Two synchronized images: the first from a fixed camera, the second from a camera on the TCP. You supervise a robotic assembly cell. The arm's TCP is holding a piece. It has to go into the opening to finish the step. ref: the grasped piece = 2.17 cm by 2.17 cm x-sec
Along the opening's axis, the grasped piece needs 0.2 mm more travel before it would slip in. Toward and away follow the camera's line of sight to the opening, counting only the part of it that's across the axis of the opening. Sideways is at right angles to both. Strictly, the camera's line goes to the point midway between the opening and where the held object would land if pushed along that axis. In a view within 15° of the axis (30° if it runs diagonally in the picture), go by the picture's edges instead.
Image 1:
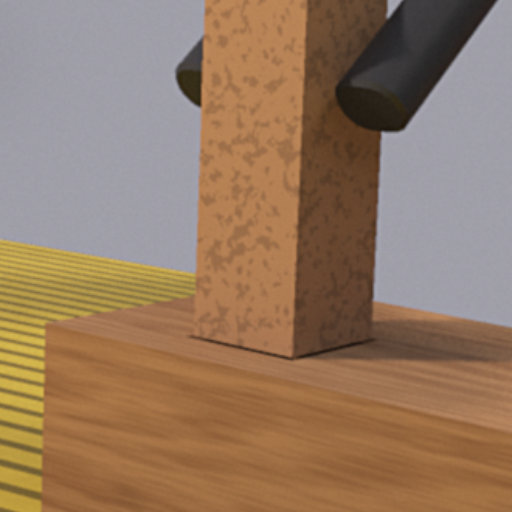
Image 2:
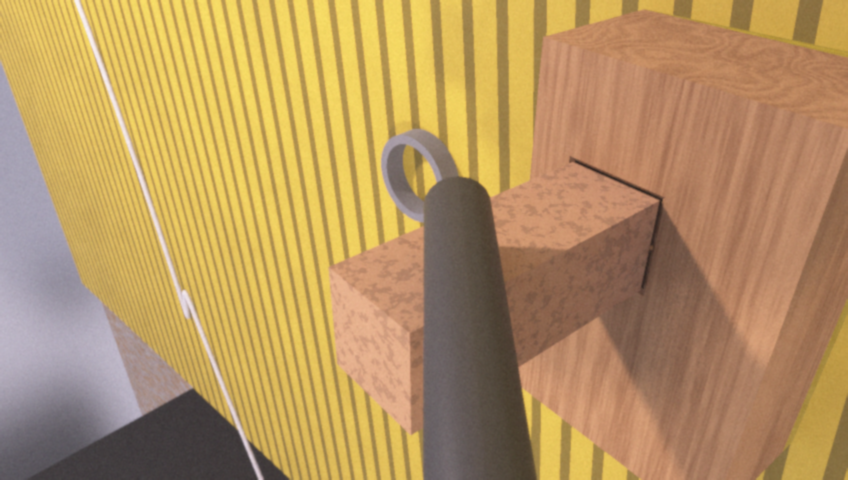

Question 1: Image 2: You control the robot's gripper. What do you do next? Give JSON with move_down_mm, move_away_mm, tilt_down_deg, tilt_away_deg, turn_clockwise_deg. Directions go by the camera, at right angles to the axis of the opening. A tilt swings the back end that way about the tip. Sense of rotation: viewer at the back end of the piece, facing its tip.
{"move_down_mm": 0.0, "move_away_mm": 0.0, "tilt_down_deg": 0, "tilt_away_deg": 0, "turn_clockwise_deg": 0}
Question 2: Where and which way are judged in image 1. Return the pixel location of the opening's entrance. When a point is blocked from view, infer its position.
(283, 338)
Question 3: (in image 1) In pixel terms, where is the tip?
(283, 337)
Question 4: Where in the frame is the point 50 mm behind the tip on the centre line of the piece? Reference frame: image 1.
(295, 46)
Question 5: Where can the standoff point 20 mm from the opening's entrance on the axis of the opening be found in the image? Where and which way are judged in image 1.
(288, 223)
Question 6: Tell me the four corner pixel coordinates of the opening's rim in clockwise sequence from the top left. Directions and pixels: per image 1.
(192, 336), (275, 319), (372, 339), (292, 359)
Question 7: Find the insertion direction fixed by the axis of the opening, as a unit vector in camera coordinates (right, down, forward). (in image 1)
[-0.05, 0.99, 0.14]
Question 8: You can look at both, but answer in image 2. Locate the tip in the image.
(606, 225)
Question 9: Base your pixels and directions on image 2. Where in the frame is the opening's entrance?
(606, 225)
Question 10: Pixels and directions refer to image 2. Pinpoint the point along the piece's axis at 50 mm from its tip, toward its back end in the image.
(424, 321)
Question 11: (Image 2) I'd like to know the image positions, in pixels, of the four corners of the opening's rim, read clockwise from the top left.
(572, 161), (660, 200), (641, 290), (561, 246)
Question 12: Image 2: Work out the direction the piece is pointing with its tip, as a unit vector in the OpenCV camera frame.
[0.77, -0.34, 0.53]
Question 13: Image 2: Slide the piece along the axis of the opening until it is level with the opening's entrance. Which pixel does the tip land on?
(606, 225)
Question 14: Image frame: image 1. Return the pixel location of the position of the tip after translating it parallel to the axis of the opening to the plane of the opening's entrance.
(283, 338)
